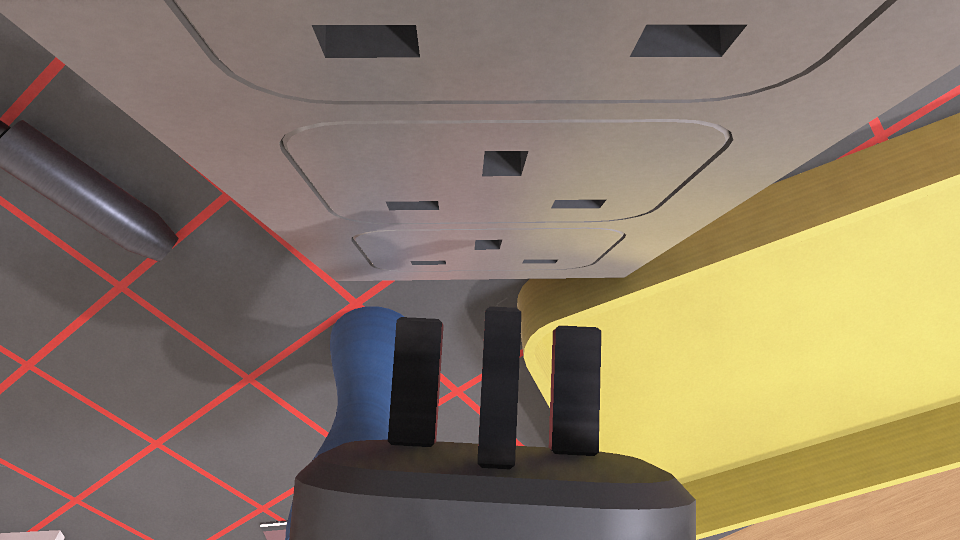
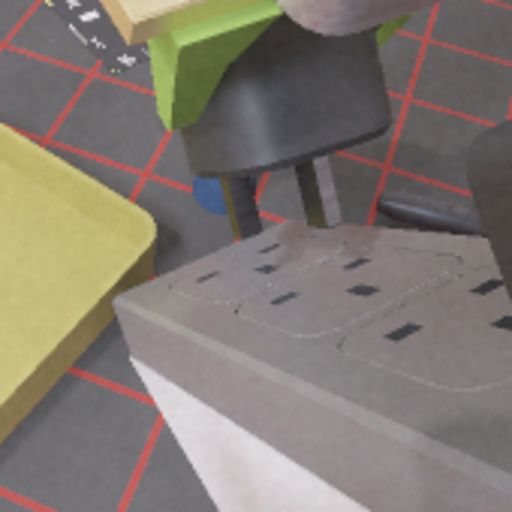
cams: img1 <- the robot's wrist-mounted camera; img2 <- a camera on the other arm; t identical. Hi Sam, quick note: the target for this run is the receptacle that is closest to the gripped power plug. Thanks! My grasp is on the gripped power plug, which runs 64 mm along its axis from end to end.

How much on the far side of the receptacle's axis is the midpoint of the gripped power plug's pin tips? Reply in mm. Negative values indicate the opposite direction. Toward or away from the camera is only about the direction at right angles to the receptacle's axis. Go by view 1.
+7.7
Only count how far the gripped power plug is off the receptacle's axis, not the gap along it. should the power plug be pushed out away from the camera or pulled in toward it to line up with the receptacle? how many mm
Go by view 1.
pulled in toward the camera, 7.7 mm
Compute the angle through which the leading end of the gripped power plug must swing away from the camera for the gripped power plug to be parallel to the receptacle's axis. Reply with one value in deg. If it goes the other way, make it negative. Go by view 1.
-0.2
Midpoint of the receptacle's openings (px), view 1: (500, 184)
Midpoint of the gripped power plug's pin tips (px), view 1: (500, 316)
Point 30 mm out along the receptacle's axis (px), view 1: (505, 443)
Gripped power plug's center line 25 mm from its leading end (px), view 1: (490, 522)
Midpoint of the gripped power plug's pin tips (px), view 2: (307, 225)
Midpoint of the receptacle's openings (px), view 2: (343, 285)
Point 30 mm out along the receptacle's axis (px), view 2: (307, 165)
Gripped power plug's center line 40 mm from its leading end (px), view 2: (268, 60)
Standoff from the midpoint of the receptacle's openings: 15.1 mm
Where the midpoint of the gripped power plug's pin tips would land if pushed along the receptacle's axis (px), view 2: (324, 282)
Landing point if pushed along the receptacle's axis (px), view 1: (498, 201)
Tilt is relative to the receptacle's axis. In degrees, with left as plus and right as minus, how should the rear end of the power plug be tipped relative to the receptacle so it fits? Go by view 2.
+3.5°
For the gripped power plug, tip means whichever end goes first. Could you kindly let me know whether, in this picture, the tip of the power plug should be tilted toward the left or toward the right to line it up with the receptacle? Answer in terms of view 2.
The tip should be tilted toward the right.
